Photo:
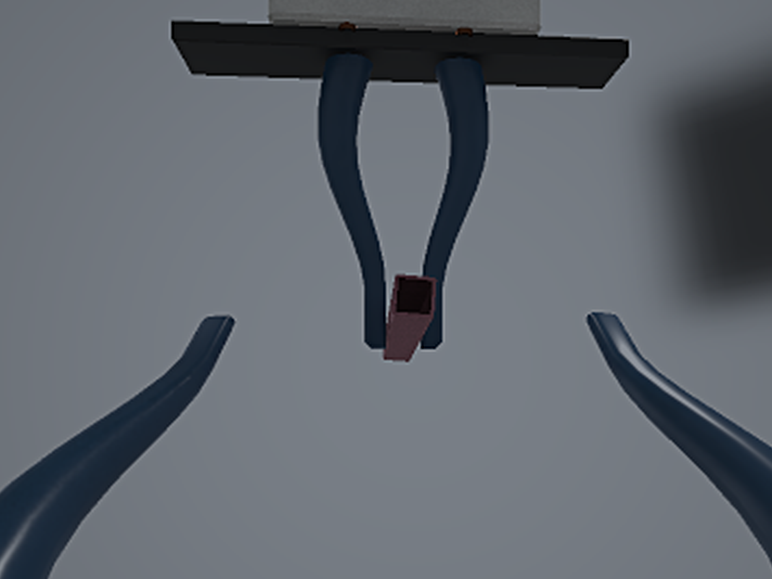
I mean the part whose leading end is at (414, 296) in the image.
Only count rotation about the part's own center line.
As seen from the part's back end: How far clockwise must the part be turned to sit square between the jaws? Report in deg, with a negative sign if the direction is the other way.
5
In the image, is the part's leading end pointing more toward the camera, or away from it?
toward
